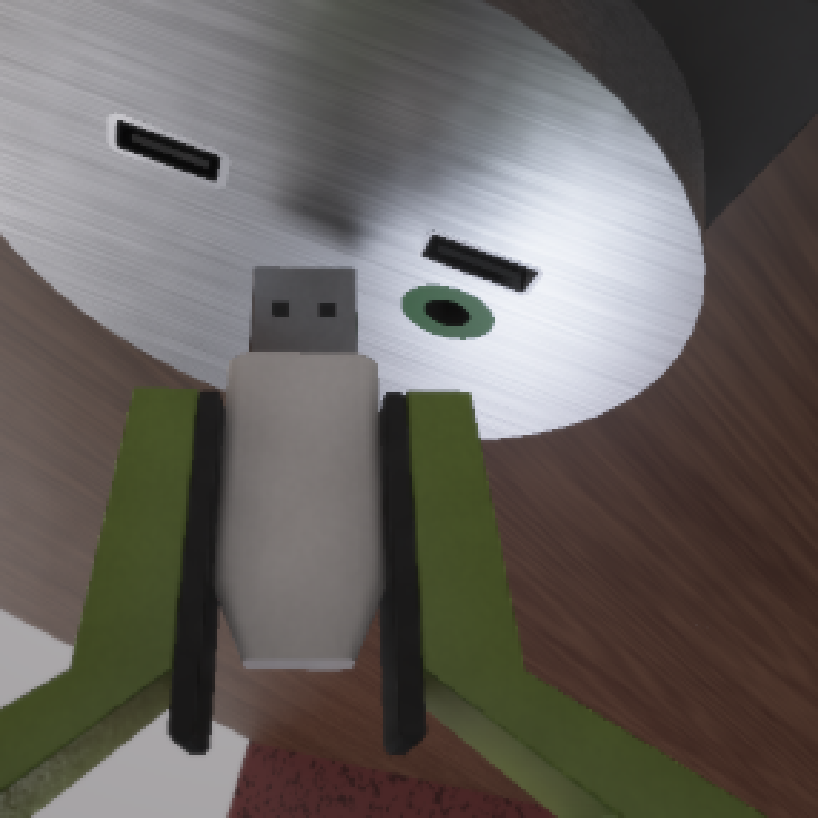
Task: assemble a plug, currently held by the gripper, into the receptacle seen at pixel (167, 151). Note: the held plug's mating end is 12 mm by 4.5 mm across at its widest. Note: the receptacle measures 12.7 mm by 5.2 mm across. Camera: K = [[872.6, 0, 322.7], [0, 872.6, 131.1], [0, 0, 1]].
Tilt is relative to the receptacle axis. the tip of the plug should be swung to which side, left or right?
right
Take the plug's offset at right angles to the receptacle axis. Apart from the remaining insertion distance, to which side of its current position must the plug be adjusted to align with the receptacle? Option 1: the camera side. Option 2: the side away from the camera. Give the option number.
1
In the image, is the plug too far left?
No
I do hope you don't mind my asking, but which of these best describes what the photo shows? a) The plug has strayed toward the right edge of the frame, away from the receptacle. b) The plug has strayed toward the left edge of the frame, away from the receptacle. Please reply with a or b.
a
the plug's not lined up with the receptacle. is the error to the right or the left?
to the right
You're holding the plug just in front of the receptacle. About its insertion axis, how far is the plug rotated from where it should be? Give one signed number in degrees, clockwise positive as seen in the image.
-9.5°
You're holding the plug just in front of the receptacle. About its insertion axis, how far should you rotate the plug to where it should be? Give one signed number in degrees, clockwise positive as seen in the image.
+9.5°
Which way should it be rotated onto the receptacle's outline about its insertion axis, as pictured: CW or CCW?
CW
